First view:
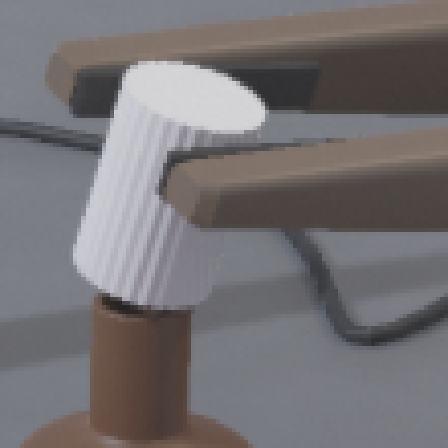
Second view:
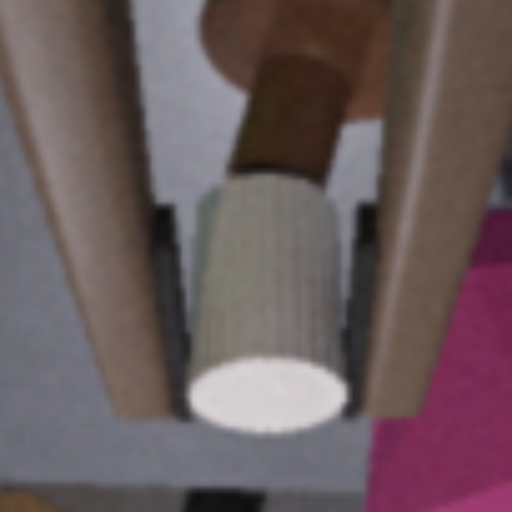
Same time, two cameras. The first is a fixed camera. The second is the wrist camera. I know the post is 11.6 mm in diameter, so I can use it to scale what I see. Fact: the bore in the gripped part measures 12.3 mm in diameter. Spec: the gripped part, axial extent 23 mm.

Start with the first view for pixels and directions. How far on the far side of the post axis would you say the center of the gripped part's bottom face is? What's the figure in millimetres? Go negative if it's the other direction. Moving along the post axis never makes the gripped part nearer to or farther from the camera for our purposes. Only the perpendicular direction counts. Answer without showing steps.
0.0
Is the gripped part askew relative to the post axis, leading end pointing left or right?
Left
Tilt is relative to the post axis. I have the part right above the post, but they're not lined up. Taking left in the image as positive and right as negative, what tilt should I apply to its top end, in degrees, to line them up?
13°
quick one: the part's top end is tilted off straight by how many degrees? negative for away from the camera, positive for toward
+9°
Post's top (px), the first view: [142, 301]
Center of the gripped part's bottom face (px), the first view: [142, 270]
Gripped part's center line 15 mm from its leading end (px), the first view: [177, 158]
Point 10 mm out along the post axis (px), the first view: [145, 219]
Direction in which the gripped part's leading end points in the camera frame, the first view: [-0.32, 0.86, 0.41]
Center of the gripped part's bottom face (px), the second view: [265, 217]
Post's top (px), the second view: [273, 189]
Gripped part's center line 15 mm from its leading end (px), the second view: [267, 331]
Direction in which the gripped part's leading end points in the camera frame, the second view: [0.00, -0.93, 0.37]
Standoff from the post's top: 3.8 mm
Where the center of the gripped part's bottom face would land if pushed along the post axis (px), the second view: [273, 189]
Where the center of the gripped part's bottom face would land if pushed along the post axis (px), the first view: [141, 301]
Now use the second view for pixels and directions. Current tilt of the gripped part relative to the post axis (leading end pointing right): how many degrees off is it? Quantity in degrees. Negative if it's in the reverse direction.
-13
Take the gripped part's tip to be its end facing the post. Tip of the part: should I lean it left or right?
Right.
